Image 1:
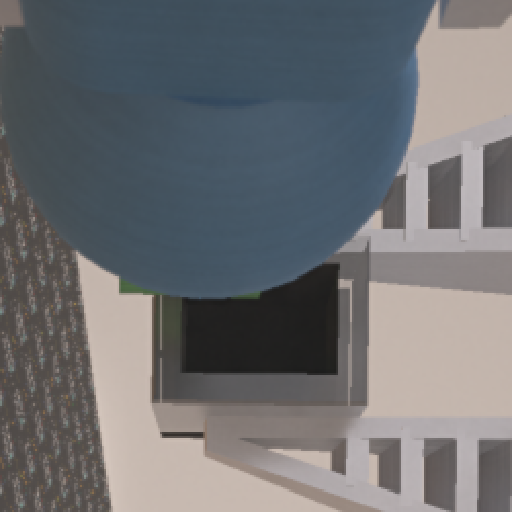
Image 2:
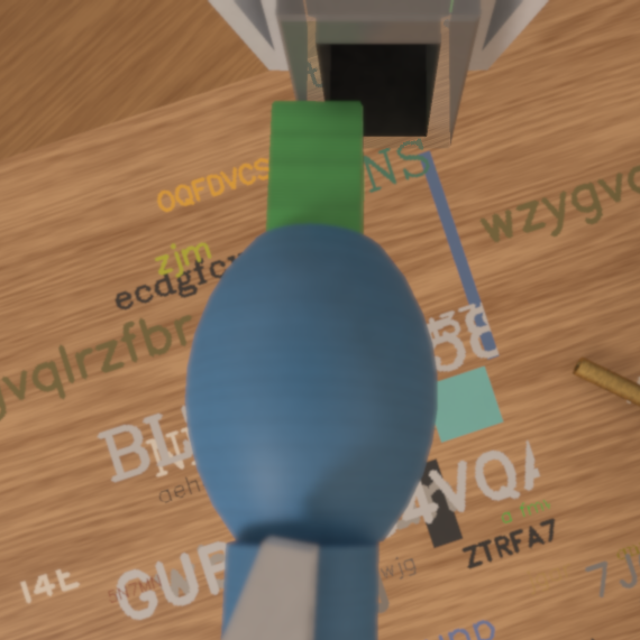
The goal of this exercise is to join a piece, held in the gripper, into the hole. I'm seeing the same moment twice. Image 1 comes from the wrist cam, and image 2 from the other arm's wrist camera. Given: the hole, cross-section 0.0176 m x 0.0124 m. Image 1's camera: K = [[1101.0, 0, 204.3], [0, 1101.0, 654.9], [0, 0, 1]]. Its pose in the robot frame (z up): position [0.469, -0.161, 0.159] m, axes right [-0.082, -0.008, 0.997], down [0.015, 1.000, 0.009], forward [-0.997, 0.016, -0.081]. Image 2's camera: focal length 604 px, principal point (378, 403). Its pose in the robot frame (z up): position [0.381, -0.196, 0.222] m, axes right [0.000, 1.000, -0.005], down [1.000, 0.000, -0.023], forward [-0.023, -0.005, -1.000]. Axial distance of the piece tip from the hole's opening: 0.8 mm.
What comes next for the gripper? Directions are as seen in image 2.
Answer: Swing the piece's tail end 4° farther from the camera, pivoting on its leading end. Move the piece 6.6 mm right and 8.3 mm closer to the camera. Then guide it straight in.
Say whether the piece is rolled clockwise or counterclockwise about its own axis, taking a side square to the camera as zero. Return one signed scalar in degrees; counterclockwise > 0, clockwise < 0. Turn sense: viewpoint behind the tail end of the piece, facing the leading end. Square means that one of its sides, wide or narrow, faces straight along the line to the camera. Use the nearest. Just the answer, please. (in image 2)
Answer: 6
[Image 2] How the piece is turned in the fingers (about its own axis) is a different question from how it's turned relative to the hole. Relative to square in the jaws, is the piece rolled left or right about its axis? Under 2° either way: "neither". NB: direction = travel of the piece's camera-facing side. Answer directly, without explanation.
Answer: neither
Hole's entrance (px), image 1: (260, 318)
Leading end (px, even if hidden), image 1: (189, 252)
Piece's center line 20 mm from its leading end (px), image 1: (199, 174)
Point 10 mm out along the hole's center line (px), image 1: (263, 289)
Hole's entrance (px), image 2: (378, 95)
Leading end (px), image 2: (322, 139)
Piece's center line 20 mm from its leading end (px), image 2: (318, 289)
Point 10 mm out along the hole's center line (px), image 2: (378, 180)
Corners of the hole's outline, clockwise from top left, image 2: (315, 43), (441, 43), (426, 136), (329, 136)
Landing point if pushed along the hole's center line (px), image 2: (322, 133)
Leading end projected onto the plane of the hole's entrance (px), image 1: (189, 254)
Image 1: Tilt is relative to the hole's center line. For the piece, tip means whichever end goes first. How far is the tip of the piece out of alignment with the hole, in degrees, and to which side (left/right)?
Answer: 4 degrees, left
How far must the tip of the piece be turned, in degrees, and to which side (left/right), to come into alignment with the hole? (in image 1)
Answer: 4 degrees, right
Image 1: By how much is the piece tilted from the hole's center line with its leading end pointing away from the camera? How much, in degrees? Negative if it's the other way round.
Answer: -1
